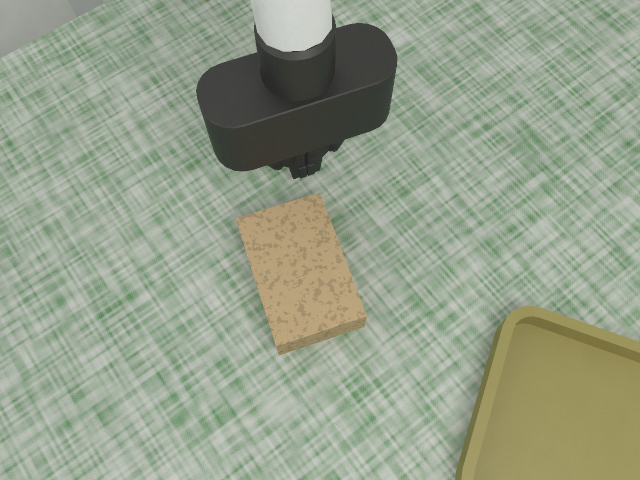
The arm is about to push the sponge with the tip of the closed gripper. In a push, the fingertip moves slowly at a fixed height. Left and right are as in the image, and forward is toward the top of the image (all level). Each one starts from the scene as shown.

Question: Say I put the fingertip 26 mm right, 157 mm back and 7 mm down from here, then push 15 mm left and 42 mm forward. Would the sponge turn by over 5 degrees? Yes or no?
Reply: No

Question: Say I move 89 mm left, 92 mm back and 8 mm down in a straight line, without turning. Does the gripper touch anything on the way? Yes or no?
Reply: Yes

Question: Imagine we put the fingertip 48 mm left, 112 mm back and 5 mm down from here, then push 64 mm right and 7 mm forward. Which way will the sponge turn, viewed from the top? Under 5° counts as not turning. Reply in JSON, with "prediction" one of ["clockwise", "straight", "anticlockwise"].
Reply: {"prediction": "anticlockwise"}

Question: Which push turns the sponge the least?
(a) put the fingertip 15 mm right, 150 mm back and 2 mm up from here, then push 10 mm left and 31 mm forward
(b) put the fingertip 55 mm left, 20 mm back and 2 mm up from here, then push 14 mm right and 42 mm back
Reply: (a)

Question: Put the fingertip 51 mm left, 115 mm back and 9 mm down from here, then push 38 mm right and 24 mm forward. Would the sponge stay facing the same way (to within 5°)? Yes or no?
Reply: Yes

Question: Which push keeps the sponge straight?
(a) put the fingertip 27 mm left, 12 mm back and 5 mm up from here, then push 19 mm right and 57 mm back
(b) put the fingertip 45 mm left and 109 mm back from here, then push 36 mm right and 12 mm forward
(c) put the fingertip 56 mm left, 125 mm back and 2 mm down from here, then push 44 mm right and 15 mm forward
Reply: (a)

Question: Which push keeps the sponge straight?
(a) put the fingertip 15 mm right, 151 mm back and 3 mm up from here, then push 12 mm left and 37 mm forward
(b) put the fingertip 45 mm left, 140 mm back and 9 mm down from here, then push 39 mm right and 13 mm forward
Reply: (a)

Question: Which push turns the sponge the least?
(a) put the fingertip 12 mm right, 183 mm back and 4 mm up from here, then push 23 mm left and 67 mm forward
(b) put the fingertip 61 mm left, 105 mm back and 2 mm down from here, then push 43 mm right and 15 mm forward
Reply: (b)

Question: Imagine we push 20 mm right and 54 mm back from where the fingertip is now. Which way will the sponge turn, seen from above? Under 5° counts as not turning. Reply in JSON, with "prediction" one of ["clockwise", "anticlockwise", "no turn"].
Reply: {"prediction": "clockwise"}

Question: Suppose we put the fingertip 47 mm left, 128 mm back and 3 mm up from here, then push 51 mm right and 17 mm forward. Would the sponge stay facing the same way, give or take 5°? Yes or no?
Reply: No
